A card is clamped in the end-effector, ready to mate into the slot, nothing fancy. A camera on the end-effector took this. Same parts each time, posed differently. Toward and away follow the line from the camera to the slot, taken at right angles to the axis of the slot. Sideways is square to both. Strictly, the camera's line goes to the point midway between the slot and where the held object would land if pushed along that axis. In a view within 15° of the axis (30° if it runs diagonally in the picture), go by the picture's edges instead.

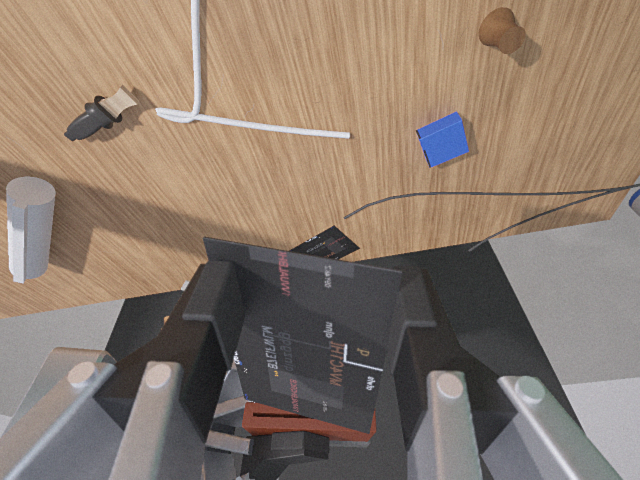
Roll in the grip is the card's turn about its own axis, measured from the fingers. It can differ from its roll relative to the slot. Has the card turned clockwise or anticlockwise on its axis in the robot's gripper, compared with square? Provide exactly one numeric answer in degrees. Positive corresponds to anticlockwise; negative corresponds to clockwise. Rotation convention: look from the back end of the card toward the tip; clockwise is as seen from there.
-13
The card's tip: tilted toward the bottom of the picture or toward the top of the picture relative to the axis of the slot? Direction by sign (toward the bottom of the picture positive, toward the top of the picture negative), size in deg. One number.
16
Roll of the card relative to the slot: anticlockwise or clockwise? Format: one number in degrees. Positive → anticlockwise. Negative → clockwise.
-13
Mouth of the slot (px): [309, 416]
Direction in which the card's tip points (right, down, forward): [0.00, 0.81, 0.59]

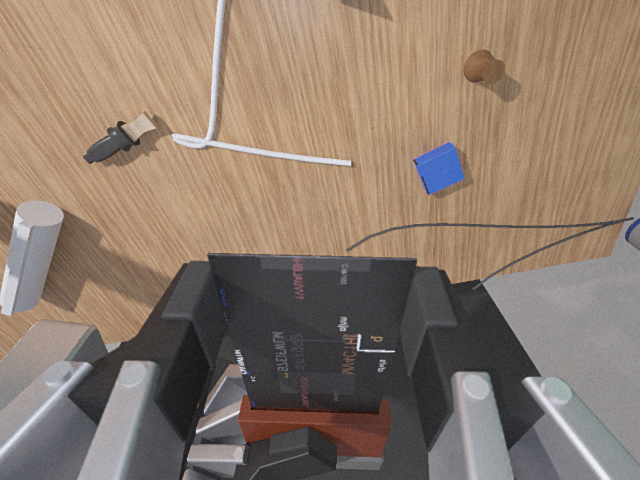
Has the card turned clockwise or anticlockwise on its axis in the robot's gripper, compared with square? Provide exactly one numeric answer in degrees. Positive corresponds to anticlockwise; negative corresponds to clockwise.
0
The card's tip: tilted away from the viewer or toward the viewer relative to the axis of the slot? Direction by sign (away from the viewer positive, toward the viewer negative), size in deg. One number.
0
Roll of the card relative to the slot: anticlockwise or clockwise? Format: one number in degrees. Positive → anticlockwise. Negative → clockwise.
0
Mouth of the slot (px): [314, 409]
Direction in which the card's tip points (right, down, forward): [0.00, 0.78, 0.63]

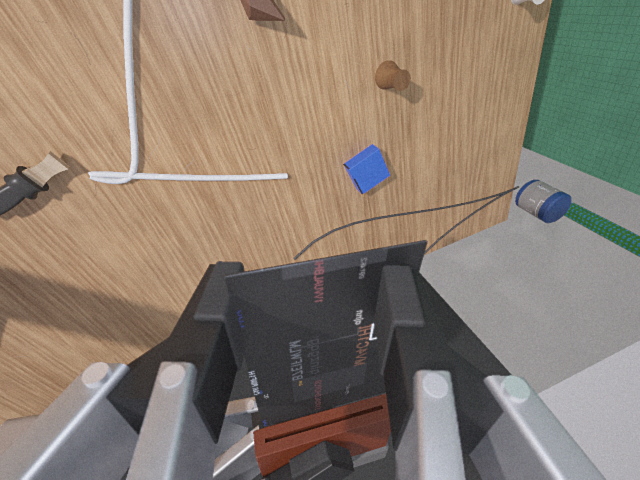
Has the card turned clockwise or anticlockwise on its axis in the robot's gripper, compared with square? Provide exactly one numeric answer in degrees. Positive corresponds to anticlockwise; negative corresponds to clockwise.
17
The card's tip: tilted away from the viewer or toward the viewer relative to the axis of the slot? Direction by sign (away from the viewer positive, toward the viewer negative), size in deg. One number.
0
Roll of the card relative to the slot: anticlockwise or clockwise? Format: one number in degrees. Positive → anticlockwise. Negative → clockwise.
0
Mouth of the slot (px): [326, 423]
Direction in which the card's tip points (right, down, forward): [-0.01, 0.78, 0.63]

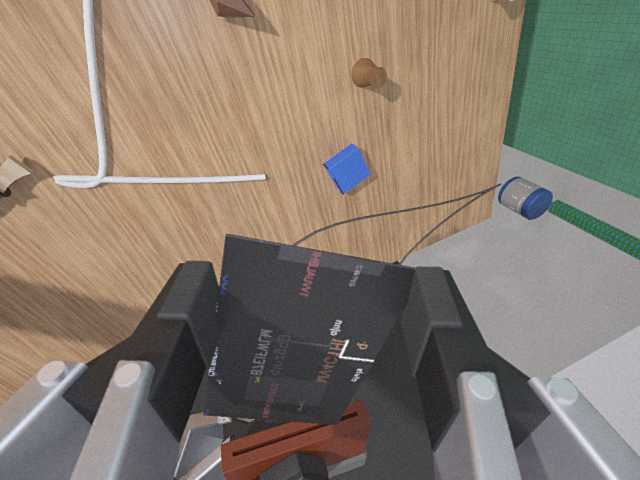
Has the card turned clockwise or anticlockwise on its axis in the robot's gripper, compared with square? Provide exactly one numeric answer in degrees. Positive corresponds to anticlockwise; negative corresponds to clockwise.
5
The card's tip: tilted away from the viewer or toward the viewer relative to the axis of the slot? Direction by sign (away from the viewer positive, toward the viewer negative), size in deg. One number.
-1
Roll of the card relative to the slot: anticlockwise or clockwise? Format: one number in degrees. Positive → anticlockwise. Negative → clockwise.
-14
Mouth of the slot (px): [297, 433]
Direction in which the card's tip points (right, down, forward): [-0.26, 0.80, 0.54]

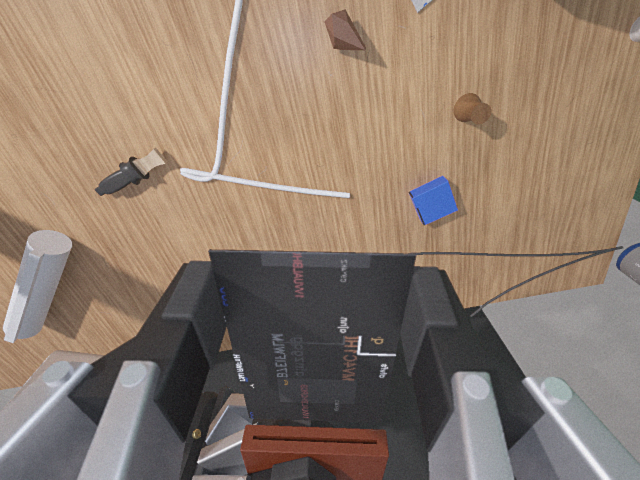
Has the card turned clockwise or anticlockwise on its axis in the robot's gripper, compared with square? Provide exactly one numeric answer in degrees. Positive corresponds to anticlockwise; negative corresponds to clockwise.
0
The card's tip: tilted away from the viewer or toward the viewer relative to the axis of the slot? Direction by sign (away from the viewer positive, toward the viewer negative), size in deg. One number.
0
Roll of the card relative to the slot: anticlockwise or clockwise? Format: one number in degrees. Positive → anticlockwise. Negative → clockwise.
0
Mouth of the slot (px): [314, 439]
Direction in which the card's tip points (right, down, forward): [0.00, 0.82, 0.57]

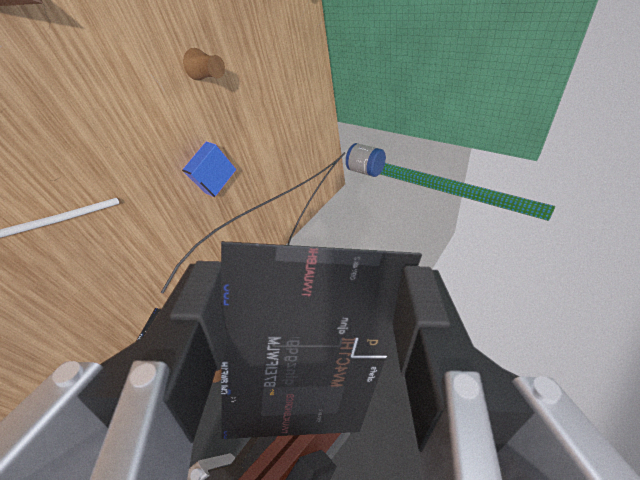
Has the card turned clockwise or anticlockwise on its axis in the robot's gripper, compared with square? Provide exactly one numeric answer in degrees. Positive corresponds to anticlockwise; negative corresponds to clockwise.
10
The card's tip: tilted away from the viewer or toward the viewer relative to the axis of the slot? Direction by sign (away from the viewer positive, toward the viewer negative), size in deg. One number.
-8
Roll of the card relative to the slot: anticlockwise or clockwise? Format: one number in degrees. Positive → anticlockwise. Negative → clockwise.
-41
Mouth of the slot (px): [293, 438]
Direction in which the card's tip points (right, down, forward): [-0.15, 0.86, 0.49]

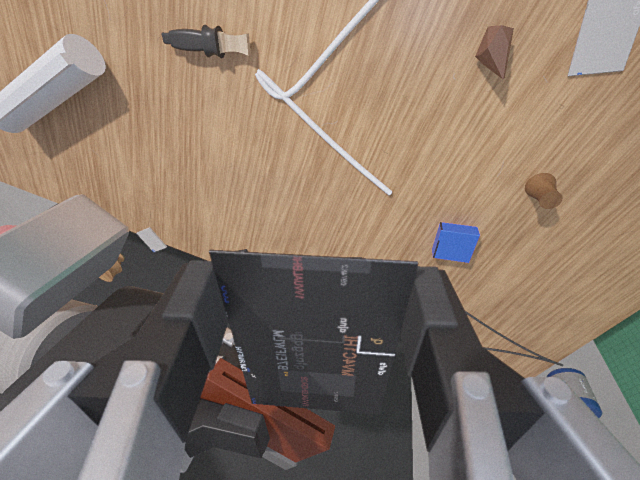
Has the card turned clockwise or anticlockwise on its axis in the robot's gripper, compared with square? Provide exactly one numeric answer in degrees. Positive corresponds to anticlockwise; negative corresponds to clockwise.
-3
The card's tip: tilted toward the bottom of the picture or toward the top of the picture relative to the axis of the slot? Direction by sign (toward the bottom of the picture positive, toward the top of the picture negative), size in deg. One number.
8
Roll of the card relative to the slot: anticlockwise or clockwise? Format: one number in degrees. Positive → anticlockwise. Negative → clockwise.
13
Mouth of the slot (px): [274, 403]
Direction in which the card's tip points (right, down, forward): [0.00, 0.78, 0.63]

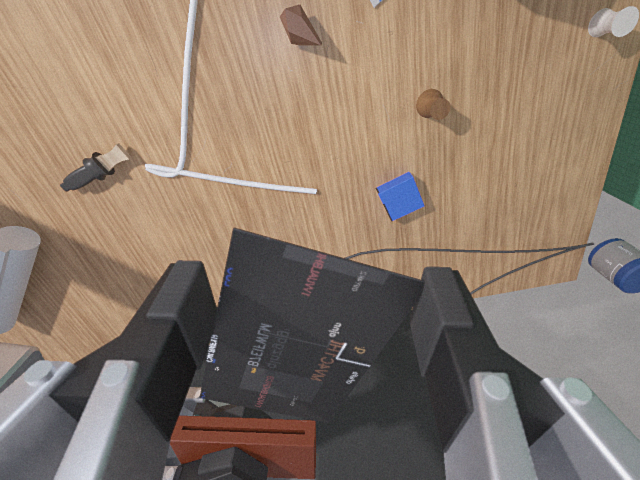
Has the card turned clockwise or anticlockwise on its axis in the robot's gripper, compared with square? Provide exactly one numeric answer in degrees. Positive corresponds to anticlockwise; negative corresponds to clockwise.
0
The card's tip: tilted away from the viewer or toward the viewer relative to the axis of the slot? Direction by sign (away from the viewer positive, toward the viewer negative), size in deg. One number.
9
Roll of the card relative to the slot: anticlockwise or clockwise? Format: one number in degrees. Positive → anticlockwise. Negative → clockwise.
0
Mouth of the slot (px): [243, 430]
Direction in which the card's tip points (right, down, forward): [-0.31, 0.76, 0.57]
